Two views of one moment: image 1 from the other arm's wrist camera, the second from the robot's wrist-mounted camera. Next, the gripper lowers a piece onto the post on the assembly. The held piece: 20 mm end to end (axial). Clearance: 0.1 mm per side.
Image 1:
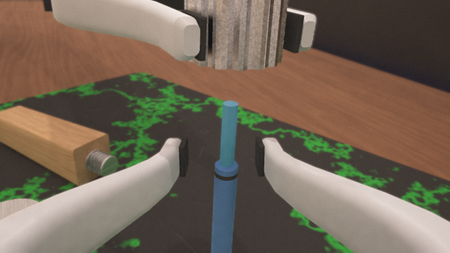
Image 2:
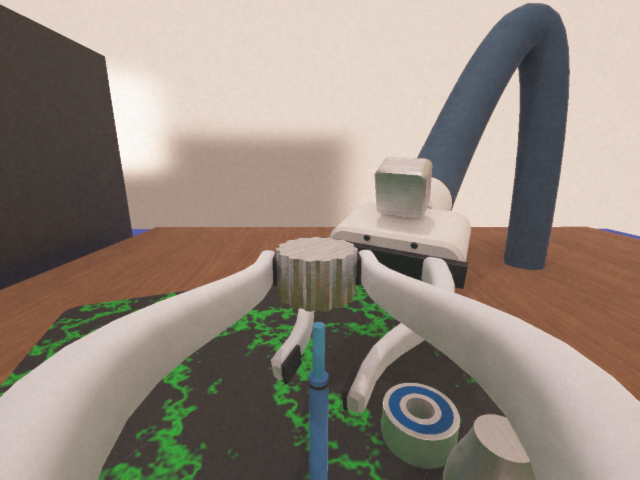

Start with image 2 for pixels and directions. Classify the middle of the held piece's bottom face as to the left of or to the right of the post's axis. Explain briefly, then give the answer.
Bottom at (316, 292), post at (318, 325)
Gap along the axis ≈ 16.1 mm
Pushed straight on, it lands at (316, 326)
Its miss has a component of 1.9 px to the left
Scale that way ≈ 2.28 px/mm
Offset = 1.9 / 2.28 = 0.8 mm
Answer: Left

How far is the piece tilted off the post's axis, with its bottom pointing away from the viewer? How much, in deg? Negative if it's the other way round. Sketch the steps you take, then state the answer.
Bottom at (316, 292)
10 mm back along its center line: (316, 270)
If it were straight, that would be at (316, 270)
The difference has a component of 0.2 px toward the viewer
At about 0.83 px/mm, that's 0.2 / 0.83 = 0.2 mm
Its upper end leans asin(0.2 / 10) = 1° that way, so its bottom points away from the viewer
Answer: +1

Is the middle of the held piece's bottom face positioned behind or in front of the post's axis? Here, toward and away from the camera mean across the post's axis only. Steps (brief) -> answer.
Image 2: bottom at (316, 292), post at (318, 325)
Image 1: bottom at (233, 57), post at (230, 103)
Let g be the gap along the axis, d the offset away from image 2's camera, and s the offset to the right in image 2
s ≈ -0.8 mm
In image 2 it looks 13.2 mm out along the axis: 0.87 g + 0.5 d = 13.2
In image 1 it looks 15.6 mm out along the axis: 0.93 g - 0.32 d - 0.19 s = 15.6
Solving: g = 16.1 mm, d = -1.6 mm
Answer: In front
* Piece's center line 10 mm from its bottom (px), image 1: (234, 27)
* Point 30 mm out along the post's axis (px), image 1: (236, 16)
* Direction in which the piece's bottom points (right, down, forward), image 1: [-0.03, 0.91, 0.41]
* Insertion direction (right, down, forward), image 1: [-0.05, 0.90, 0.43]
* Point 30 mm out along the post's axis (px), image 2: (318, 260)
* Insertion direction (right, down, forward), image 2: [0.00, 0.97, 0.25]
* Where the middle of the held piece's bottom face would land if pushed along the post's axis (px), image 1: (230, 101)

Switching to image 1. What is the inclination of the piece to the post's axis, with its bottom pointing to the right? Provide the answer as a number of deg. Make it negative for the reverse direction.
+1
